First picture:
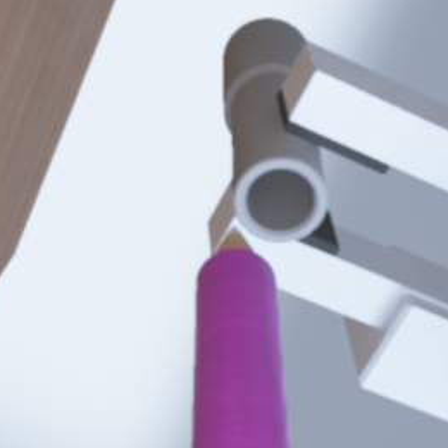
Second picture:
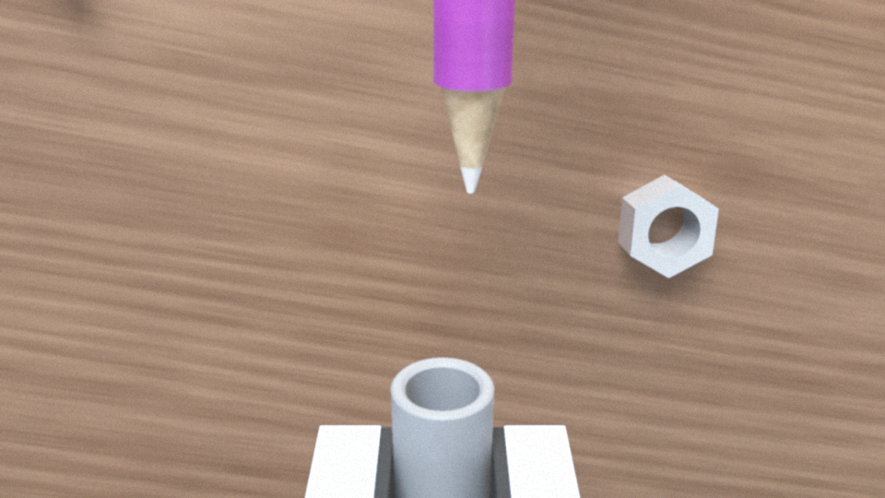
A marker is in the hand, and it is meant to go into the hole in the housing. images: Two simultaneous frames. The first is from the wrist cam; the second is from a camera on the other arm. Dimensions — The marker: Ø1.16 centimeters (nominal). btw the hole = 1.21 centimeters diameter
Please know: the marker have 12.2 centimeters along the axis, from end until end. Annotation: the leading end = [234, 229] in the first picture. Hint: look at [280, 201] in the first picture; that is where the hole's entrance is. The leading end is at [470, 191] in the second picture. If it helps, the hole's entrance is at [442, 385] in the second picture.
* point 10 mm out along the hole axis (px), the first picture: [282, 227]
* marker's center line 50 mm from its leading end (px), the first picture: [239, 413]
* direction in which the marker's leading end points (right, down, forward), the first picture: [-0.03, -0.50, 0.87]
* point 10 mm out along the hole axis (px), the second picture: [442, 331]
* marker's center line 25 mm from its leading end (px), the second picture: [473, 29]
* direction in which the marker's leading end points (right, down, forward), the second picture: [0.00, 0.90, 0.43]
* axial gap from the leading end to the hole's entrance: 2.87 cm
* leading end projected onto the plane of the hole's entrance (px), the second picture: [468, 345]
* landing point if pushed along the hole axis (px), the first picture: [232, 153]
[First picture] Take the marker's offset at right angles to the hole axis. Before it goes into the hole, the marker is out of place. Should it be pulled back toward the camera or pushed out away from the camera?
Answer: Pushed out
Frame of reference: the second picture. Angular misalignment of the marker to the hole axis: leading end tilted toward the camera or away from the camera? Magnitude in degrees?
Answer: 0°
